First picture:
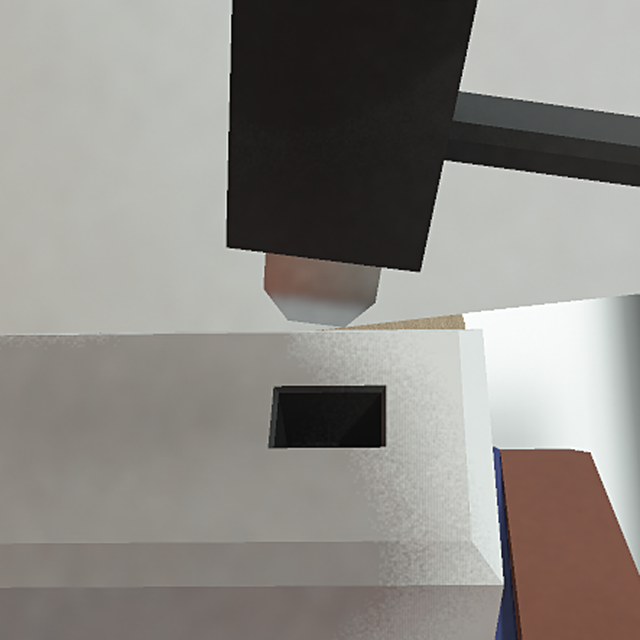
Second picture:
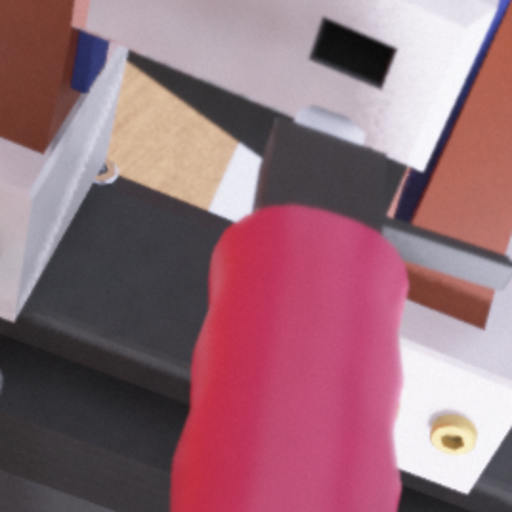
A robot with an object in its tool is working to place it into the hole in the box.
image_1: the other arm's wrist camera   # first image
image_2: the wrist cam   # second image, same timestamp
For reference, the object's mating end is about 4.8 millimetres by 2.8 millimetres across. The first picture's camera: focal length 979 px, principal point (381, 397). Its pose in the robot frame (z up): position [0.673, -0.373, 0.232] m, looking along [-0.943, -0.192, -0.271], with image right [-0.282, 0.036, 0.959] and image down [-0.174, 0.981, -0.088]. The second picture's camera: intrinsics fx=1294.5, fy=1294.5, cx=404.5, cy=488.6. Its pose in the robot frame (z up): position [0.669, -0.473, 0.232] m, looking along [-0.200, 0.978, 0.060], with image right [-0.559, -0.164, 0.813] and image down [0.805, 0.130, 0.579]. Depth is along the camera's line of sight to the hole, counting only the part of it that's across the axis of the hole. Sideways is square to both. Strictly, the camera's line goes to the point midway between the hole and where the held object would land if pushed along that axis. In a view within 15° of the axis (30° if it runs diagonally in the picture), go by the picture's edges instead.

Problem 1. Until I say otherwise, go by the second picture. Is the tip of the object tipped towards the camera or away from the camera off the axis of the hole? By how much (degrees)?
Away, 5.4°

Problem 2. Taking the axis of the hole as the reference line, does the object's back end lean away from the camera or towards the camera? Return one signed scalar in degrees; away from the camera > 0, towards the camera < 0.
-5.4

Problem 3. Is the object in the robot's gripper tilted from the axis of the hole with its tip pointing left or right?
Left

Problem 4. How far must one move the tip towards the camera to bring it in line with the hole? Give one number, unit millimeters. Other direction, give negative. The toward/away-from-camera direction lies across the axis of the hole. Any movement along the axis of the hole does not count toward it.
+0.2

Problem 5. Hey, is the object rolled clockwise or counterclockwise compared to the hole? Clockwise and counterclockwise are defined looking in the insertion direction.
Clockwise
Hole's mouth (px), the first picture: (328, 416)
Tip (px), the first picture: (317, 312)
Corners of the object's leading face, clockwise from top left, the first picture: (291, 298), (346, 305), (344, 327), (287, 320)
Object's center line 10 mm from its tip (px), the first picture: (340, 115)
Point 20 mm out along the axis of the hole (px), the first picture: (294, 75)
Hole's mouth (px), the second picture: (352, 54)
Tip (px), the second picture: (327, 119)
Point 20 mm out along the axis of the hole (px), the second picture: (284, 229)
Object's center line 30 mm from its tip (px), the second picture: (292, 431)
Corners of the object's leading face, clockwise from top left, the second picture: (313, 104), (347, 116), (340, 133), (306, 121)
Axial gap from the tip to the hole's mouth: 7.9 mm
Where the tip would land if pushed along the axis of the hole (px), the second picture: (352, 55)
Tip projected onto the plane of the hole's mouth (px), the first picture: (328, 418)
